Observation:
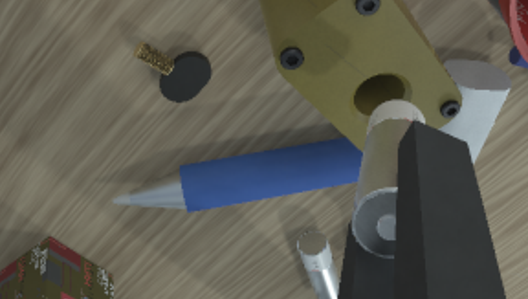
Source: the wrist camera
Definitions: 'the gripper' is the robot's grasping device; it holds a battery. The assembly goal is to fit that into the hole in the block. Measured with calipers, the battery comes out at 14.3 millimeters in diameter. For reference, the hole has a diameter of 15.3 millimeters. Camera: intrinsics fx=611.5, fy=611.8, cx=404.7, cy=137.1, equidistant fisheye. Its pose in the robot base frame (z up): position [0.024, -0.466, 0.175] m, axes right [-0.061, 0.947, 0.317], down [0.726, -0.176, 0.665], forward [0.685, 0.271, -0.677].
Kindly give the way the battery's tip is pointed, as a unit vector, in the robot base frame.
[0.37, 0.32, -0.87]
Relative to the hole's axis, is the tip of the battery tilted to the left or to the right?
right
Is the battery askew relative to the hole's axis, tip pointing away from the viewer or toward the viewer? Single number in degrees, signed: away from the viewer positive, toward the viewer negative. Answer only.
28
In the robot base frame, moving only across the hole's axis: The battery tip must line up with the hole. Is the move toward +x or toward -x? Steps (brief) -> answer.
Move to the right ≈ -0.8 mm, along [-0.36, 0.93, 0.00]
Move away from the viewer ≈ 8.4 mm, along [0.93, 0.36, 0.00]
x: -0.8 × -0.36 + 8.4 × 0.93 = 8.1 mm
Answer: +x
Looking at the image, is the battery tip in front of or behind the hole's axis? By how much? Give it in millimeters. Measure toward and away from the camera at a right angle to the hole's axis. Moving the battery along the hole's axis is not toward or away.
8.4 mm in front
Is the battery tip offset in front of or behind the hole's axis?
in front
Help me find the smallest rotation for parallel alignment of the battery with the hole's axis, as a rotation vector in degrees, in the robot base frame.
[-19, 22, 0]
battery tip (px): [397, 126]
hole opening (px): [381, 99]
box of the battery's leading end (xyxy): [368, 99, 425, 152]
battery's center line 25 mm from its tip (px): [394, 167]
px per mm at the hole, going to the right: 3.5
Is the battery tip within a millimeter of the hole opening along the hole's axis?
no
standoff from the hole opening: 20.5 mm
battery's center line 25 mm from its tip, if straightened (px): [431, 199]
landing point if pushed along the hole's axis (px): [374, 77]
